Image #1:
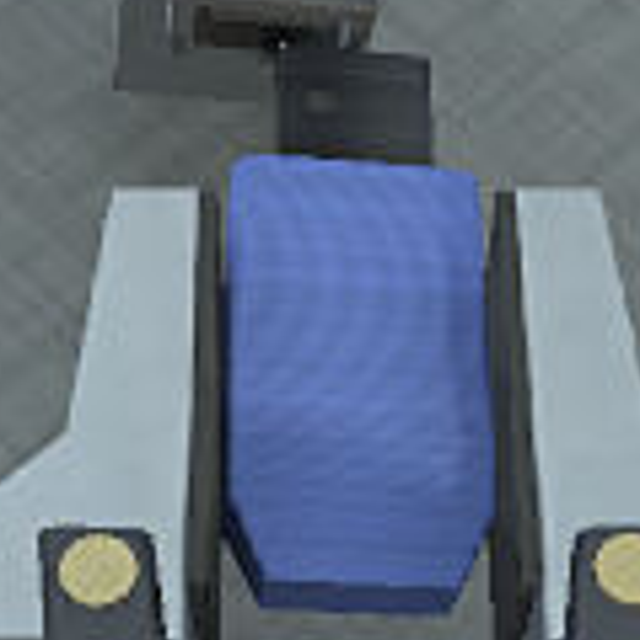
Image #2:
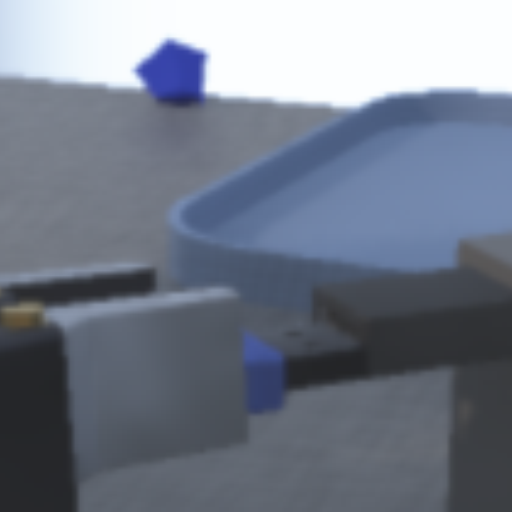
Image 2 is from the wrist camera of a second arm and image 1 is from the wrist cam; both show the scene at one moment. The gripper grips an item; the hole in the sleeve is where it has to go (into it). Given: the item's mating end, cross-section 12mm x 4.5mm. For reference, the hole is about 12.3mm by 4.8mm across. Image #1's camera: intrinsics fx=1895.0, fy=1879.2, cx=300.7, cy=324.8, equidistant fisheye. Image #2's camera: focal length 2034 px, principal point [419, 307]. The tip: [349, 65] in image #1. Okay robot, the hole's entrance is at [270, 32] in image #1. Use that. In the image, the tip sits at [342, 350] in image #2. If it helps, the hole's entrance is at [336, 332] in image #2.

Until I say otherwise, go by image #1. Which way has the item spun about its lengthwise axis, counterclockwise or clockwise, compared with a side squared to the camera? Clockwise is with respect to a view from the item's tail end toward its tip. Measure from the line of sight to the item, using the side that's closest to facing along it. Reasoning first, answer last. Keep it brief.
Across its tip, its midline runs from [274, 59] to [424, 72]
Square to the camera, that would run from [273, 67] to [425, 64]
So it's rolled about 9° clockwise
Answer: clockwise
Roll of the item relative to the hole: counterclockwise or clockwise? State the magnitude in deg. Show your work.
Across its tip, its midline runs from [274, 59] to [424, 72]
Matched to the hole, that would run from [274, 57] to [423, 73]
So it's rolled about 2° counterclockwise
Answer: counterclockwise, 2 degrees
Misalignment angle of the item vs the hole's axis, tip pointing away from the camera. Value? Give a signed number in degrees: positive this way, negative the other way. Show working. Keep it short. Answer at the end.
If it were straight, the item would be seen about 50° from end-on
It's seen about 50° from end-on
Its tail end leans 50 - 50 = 0°
Answer: 0
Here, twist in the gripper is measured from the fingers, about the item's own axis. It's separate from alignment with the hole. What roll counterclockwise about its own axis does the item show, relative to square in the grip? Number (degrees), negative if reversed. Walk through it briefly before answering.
Across its tip, its midline runs from [274, 59] to [424, 72]
Square in the fingers, that would run from [273, 65] to [425, 66]
So it's rolled about 7° clockwise
Answer: -7
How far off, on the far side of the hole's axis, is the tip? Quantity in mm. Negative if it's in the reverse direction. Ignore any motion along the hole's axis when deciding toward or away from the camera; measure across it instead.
1.3
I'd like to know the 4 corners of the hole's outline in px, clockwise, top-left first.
[196, 5], [352, 21], [341, 59], [189, 44]
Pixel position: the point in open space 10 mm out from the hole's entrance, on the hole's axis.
[269, 131]
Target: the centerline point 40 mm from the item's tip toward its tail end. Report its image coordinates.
[357, 522]
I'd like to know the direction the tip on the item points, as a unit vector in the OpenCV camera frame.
[0.00, -0.85, 0.53]
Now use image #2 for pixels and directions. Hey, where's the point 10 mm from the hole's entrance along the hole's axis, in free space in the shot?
[266, 341]
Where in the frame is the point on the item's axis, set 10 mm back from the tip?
[270, 361]
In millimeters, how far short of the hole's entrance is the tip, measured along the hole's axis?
2.4 mm
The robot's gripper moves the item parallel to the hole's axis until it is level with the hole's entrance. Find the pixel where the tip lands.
[359, 348]
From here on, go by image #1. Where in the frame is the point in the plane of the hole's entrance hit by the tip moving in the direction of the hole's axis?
[349, 43]
